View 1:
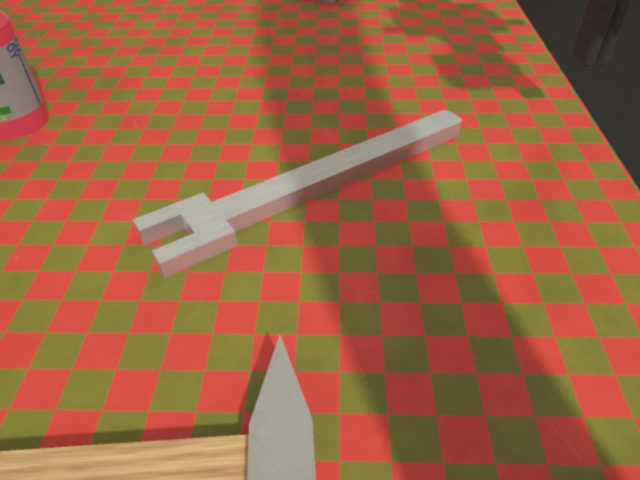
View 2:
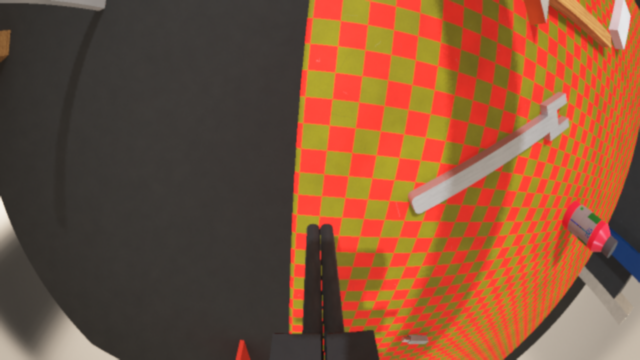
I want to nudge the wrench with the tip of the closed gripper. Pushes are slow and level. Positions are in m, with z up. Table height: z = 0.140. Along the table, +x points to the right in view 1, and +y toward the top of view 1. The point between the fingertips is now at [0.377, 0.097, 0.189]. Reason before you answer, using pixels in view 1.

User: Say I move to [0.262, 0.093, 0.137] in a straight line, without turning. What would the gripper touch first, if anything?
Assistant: Path of the gripper's tip: [588, 59] to [408, 133]
Height above the table: 0.049 m to -0.003 m
After 0.091 m, a finger hits the wrench at [453, 121].
Answer: The wrench
